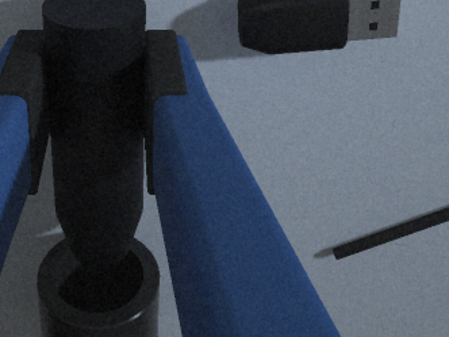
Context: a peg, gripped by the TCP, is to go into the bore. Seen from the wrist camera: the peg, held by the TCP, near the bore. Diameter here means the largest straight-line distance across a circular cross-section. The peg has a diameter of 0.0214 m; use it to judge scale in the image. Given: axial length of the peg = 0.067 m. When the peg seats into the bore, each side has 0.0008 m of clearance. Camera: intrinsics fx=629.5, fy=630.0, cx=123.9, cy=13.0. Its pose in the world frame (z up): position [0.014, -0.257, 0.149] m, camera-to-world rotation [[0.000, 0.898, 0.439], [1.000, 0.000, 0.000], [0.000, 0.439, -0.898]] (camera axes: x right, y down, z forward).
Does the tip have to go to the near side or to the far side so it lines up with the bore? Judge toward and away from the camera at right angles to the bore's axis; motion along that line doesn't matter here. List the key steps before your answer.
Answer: Tip at (100, 244), bore at (98, 273)
Gap along the axis ≈ 8.1 mm
Pushed straight in, it lands at (100, 267)
Its miss has a component of 6.3 px to the far side
Scale that way ≈ 3.14 px/mm
Offset = 6.3 / 3.14 = 2.0 mm
Final answer: Near side
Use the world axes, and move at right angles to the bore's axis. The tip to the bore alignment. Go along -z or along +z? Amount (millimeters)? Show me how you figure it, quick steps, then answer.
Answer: Move right ≈ -0.7 mm, along [0.00, 1.00, -0.05]
Move to the far side ≈ -2.0 mm, along [0.00, -0.05, -1.00]
z: -0.7 × -0.05 + -2.0 × -1.0 = 2.0 mm
Final answer: 2.0 mm +z
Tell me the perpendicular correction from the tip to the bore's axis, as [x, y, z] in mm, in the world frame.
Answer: [0.0, -0.5, 2.0]
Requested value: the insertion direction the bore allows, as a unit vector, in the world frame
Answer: [1.00, 0.00, 0.00]
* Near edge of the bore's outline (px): (99, 312)
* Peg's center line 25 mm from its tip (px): (98, 166)
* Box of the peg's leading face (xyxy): [71, 222, 129, 267]
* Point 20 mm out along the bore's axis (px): (97, 214)
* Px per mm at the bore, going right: 3.9
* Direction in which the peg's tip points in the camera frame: [0.00, 0.90, 0.44]
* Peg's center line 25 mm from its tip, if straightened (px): (98, 166)
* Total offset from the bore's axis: 2.1 mm
